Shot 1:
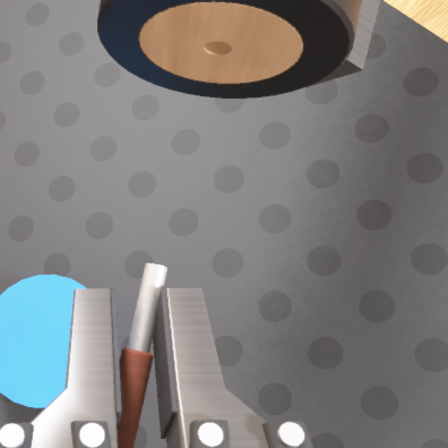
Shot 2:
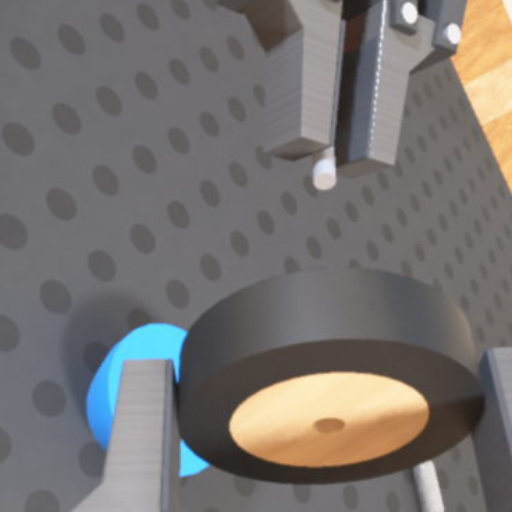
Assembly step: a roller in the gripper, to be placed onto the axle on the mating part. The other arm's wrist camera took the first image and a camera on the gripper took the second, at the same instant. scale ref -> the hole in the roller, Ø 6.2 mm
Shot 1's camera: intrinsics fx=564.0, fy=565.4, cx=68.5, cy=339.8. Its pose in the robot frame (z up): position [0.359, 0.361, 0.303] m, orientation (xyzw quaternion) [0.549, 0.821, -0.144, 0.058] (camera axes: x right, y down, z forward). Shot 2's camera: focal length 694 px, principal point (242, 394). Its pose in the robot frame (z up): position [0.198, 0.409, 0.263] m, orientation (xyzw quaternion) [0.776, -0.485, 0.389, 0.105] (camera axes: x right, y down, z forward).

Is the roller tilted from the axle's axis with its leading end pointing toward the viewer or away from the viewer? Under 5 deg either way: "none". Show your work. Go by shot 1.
Leading end at (217, 48)
10 mm back along its center line: (226, 4)
If it were straight, that would be at (227, 4)
The difference has a component of 0.8 px toward the viewer
At about 2.69 px/mm, that's 0.8 / 2.69 = 0.3 mm
Its rear end leans asin(0.3 / 10) = 2° that way, so its leading end points away from the viewer
Final answer: none
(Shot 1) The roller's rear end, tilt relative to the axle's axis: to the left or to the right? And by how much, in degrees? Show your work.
Leading end at (217, 48)
10 mm back along its center line: (226, 4)
If it were straight, that would be at (227, 4)
The difference has a component of 1.4 px to the left
At about 4.46 px/mm, that's 1.4 / 4.46 = 0.3 mm
Its rear end leans asin(0.3 / 10) = 2° that way, so its leading end points to the right
Final answer: Left, 2 deg
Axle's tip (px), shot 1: (156, 265)
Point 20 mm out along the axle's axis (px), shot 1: (175, 180)
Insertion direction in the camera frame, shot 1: [-0.21, 0.98, 0.02]
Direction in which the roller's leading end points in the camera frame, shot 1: [-0.17, 0.98, 0.05]
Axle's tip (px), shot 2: (324, 181)
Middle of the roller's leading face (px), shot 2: (322, 359)
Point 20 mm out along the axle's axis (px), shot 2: (328, 245)
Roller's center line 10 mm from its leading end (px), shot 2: (326, 403)
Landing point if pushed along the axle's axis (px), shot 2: (313, 175)
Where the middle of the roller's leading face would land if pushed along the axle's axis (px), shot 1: (170, 268)
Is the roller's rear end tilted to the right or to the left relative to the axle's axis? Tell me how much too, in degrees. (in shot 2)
Right, 2 deg
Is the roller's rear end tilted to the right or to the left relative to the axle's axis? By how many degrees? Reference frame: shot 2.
Right, 2 deg
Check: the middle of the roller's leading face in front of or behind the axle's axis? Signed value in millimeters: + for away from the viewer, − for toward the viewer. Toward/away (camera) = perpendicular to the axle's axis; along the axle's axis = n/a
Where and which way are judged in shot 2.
-2.0
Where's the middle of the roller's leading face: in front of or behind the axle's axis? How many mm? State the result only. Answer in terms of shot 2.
In front, 2.0 mm
